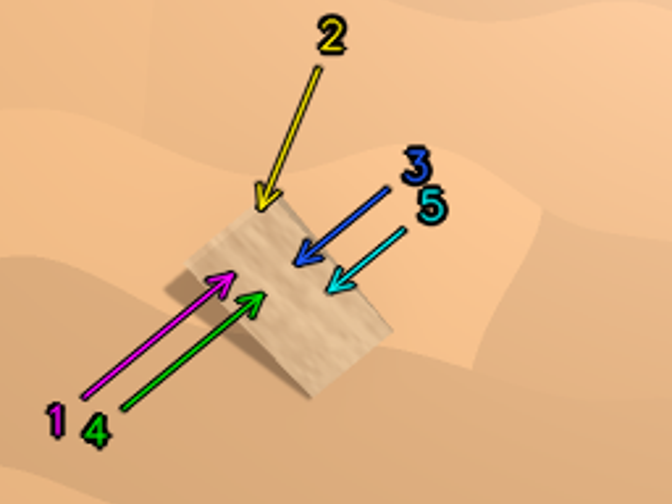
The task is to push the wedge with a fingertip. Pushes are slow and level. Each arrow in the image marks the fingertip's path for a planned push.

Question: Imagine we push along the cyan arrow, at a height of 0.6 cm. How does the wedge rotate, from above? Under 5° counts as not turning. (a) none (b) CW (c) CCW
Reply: b
